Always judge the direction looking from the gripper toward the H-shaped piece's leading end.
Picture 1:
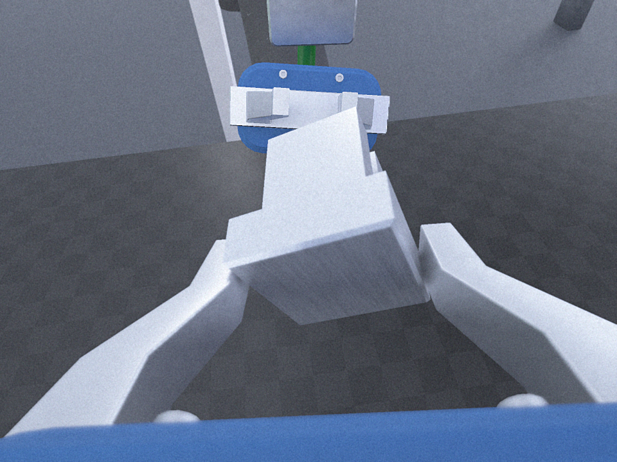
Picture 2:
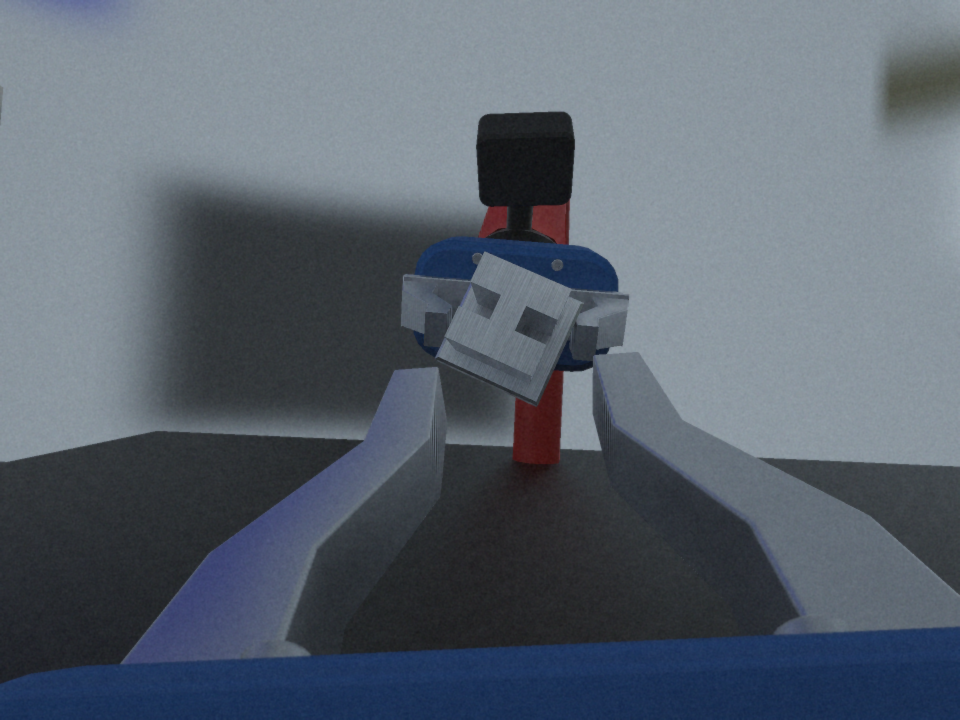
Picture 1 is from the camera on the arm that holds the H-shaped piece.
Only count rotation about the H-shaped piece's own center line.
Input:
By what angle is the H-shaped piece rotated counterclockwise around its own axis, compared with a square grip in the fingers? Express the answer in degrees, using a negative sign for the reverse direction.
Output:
19
